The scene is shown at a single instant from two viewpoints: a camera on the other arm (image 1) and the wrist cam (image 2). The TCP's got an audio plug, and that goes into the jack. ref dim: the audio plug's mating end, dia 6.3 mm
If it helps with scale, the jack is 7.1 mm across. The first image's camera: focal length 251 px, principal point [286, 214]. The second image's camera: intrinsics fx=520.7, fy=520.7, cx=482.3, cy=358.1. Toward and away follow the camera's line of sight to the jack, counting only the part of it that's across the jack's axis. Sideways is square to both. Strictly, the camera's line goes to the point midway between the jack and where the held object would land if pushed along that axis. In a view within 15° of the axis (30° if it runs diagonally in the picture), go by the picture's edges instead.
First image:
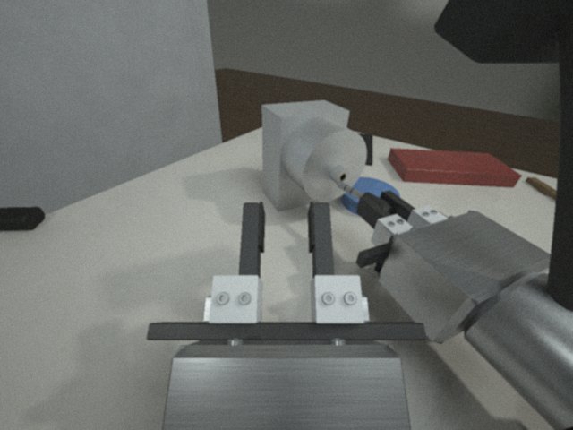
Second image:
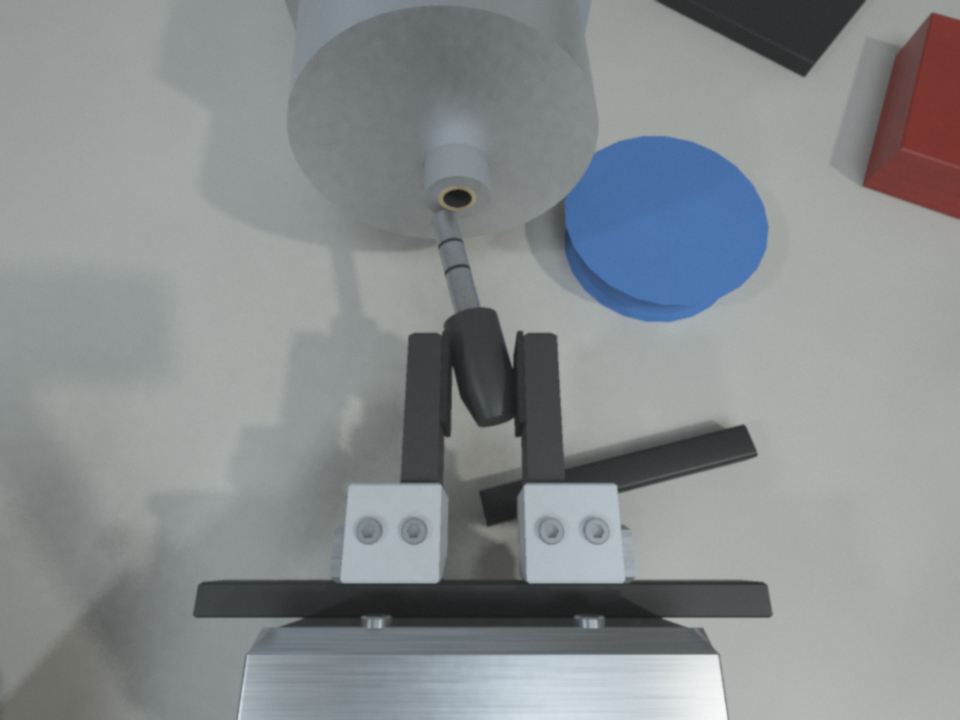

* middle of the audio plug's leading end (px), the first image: [338, 183]
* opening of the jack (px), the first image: [342, 177]
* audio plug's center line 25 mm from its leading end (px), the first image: [359, 195]
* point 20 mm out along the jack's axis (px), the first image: [356, 187]
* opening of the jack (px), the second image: [457, 198]
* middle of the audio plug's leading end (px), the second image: [443, 215]
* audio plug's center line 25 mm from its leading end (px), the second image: [465, 302]
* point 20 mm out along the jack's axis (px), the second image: [460, 271]
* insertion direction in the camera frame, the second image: [-0.05, -0.93, 0.35]
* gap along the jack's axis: 1 mm
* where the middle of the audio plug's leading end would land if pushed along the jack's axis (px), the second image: [442, 213]
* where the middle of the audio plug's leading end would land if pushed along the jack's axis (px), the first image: [338, 183]
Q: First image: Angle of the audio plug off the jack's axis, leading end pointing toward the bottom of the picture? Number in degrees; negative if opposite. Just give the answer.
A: 7
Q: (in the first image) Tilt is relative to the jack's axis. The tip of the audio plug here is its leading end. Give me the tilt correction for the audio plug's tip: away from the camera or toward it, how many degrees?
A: Away from the camera, 8°
